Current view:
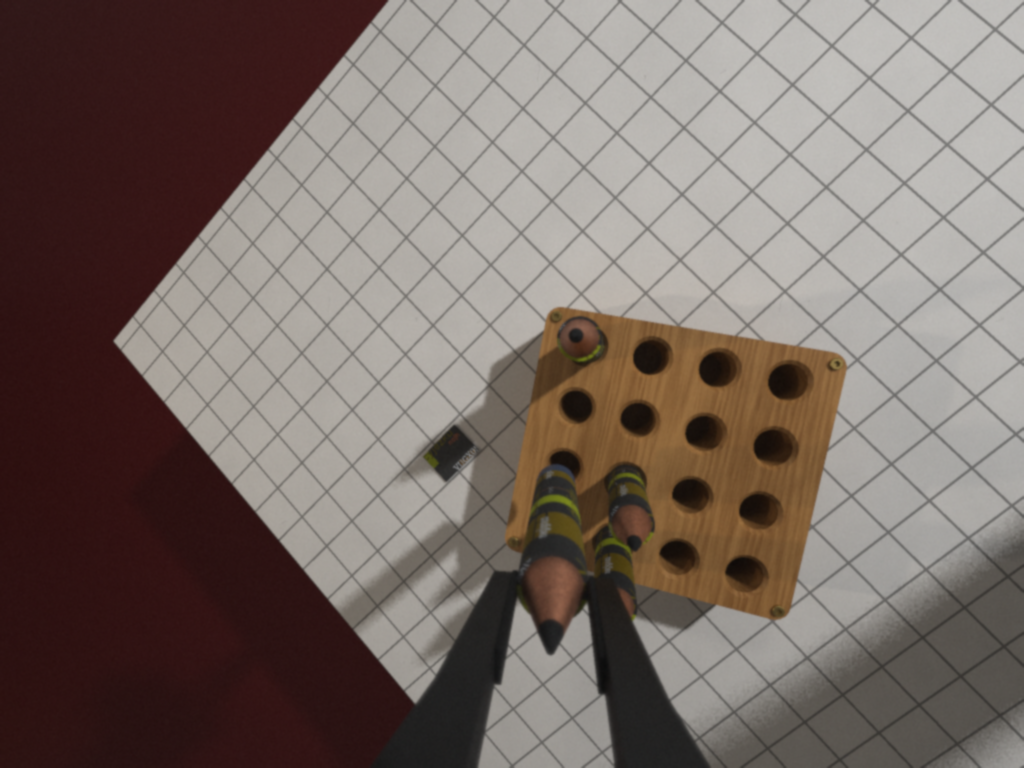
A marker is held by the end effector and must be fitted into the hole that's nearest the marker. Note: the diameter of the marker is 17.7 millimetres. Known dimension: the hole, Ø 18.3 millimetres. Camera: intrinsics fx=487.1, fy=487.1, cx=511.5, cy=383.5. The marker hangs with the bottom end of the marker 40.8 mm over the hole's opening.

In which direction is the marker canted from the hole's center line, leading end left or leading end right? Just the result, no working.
left

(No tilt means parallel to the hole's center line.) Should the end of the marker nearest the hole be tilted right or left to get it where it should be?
right

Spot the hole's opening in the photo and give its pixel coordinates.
(563, 468)

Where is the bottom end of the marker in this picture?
(555, 483)

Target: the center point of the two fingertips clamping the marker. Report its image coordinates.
(552, 586)

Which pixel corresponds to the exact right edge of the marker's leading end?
(572, 483)

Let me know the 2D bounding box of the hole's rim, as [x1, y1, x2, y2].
[546, 451, 580, 484]

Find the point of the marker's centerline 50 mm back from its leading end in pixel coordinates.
(554, 516)

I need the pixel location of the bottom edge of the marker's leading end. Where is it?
(555, 499)

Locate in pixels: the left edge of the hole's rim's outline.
(546, 467)

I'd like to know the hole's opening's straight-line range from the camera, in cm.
26.9 cm

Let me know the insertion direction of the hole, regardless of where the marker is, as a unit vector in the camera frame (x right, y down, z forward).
[0.19, -0.04, 0.98]

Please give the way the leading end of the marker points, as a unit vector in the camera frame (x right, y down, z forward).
[0.10, -0.03, 0.99]

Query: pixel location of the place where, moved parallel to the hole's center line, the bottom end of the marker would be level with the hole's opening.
(563, 465)

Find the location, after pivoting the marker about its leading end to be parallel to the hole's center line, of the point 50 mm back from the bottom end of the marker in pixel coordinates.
(540, 515)
